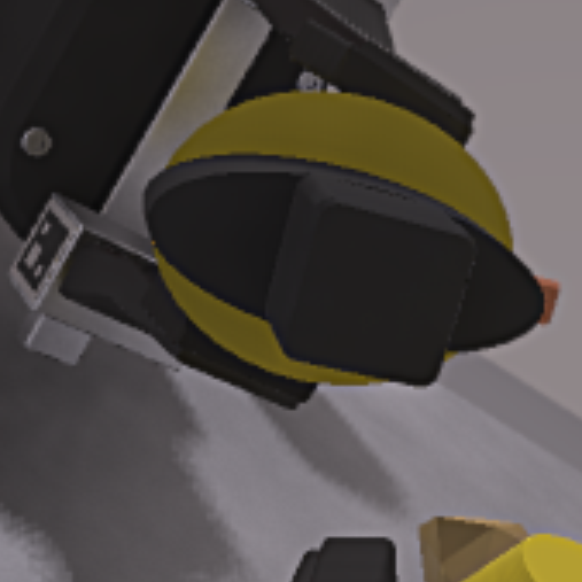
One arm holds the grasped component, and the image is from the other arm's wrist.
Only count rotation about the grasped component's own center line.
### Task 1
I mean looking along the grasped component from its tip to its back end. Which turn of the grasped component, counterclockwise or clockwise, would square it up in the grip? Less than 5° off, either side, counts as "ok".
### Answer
clockwise

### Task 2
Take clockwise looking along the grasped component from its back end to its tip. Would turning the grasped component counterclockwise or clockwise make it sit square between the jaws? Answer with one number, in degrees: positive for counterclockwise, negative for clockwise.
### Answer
16.3

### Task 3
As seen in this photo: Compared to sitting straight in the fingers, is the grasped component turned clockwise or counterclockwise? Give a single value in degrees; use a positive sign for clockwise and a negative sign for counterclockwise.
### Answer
-16.3

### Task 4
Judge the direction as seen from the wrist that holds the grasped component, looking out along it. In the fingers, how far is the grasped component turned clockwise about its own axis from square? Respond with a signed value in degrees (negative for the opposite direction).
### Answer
16.3
